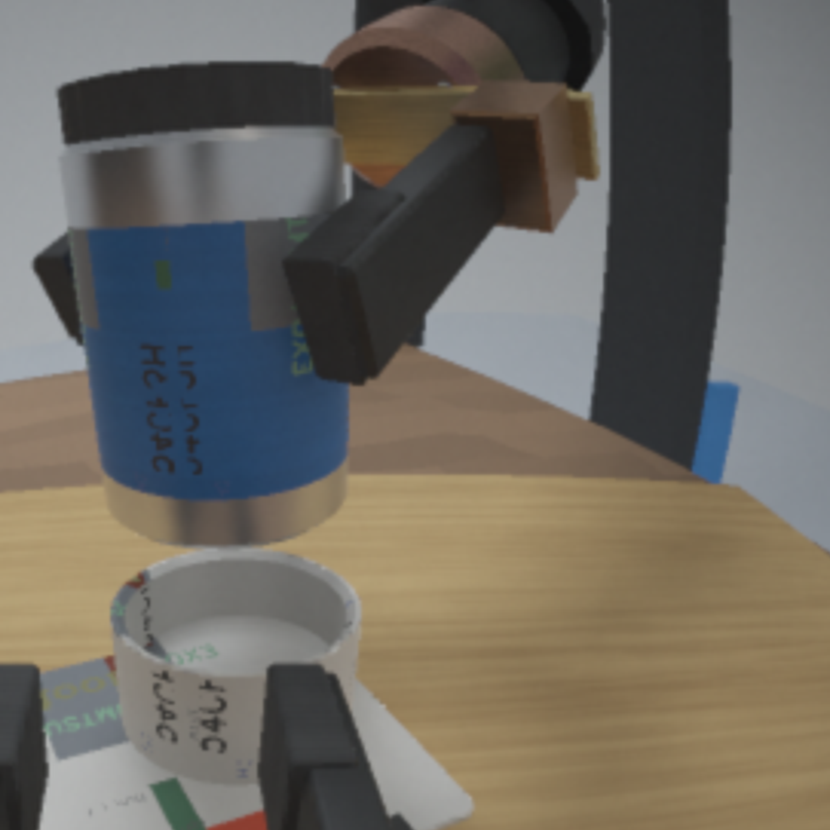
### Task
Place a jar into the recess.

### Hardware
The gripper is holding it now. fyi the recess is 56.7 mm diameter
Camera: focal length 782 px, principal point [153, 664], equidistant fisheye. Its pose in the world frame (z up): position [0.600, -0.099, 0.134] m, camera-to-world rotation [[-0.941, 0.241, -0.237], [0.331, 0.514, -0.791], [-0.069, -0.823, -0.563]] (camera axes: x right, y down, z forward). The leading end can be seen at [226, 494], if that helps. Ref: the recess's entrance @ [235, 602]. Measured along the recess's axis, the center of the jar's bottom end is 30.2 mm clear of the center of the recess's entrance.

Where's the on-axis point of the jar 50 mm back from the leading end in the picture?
[212, 280]
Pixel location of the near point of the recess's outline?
[236, 666]
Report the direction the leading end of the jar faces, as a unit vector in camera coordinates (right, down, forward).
[0.10, 0.79, 0.61]
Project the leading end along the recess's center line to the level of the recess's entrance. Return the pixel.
[229, 607]
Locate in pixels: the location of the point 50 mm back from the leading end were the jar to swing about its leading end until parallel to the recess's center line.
[217, 278]
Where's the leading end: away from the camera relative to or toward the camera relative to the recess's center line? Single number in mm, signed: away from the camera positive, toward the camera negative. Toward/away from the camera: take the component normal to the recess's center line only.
-2.3
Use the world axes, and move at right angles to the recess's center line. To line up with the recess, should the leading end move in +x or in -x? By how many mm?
-x, 2.4 mm
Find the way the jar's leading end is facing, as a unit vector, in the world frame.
[-0.05, -0.05, -1.00]
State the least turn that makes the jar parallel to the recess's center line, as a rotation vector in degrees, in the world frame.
[3, -3, 0]
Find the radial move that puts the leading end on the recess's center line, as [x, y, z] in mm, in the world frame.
[-2.4, -1.5, 0.0]
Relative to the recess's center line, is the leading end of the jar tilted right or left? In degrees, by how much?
right, 1°
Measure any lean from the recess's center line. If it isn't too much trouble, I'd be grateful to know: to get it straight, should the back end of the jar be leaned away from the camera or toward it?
Away
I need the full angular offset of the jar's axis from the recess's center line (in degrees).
4°
